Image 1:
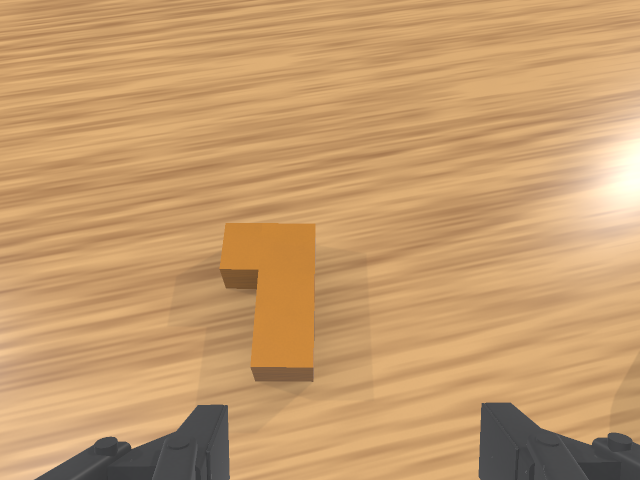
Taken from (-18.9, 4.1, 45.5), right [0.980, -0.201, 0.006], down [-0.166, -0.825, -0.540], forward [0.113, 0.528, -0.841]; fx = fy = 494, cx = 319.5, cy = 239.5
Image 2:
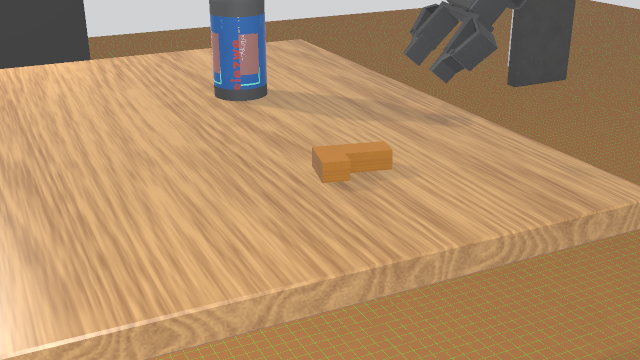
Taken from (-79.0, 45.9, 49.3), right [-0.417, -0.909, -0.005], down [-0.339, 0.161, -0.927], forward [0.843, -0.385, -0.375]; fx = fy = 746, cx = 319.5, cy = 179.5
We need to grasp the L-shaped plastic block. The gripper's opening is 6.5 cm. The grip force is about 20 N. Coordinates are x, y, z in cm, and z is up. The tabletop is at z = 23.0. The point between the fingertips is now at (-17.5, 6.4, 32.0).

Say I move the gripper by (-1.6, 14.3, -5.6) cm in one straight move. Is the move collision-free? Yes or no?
Yes
